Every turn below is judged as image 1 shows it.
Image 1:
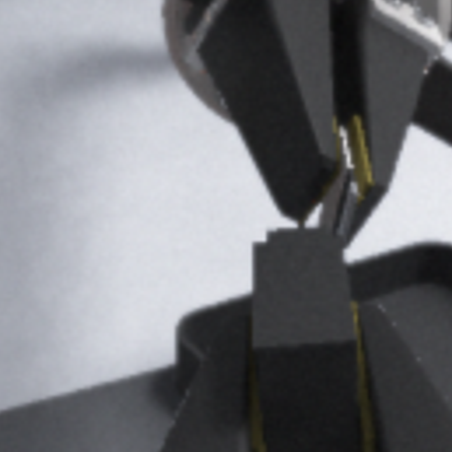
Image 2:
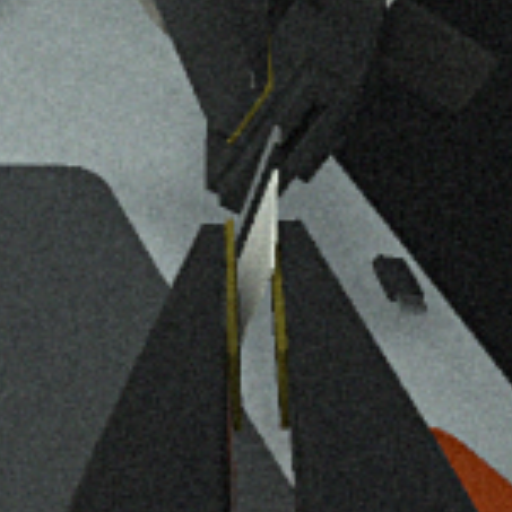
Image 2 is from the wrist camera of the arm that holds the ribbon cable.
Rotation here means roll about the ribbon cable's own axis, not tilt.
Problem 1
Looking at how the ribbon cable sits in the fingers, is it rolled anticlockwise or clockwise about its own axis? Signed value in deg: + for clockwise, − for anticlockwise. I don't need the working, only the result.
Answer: -19
